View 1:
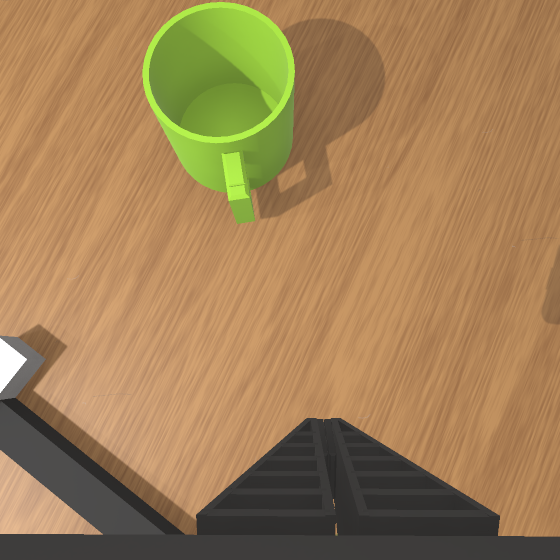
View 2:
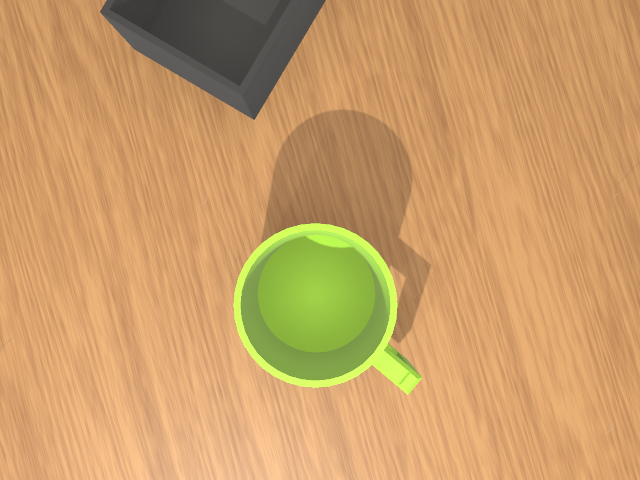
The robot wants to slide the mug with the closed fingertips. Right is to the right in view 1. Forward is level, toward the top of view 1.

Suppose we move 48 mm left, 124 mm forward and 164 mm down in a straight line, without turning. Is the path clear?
No
